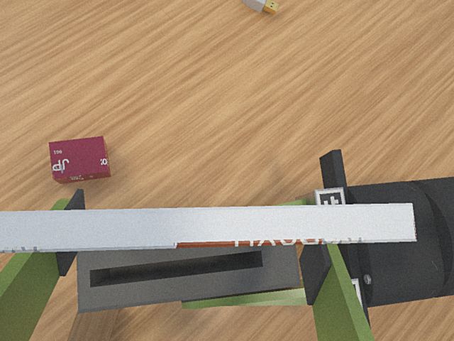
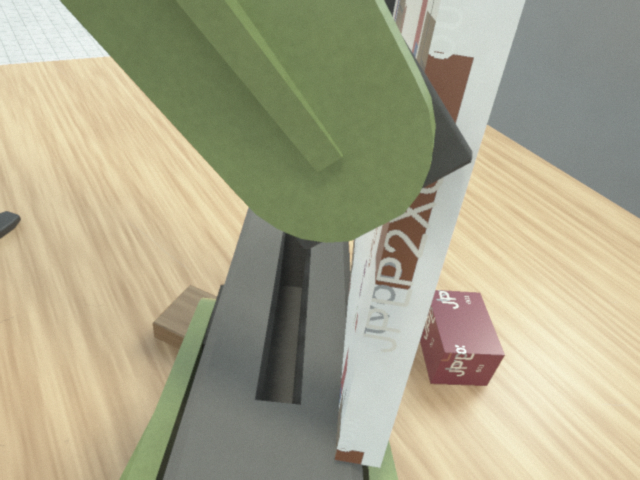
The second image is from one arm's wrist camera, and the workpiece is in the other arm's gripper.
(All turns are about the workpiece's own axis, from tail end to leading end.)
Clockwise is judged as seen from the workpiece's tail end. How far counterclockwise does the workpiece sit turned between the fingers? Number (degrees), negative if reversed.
8.6

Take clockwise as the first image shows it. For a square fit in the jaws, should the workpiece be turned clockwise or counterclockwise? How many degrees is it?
8.6° clockwise

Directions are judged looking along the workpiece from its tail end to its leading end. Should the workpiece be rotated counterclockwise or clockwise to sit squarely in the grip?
clockwise

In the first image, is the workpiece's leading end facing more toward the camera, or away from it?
away

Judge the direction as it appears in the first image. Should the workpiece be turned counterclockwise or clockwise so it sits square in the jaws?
clockwise
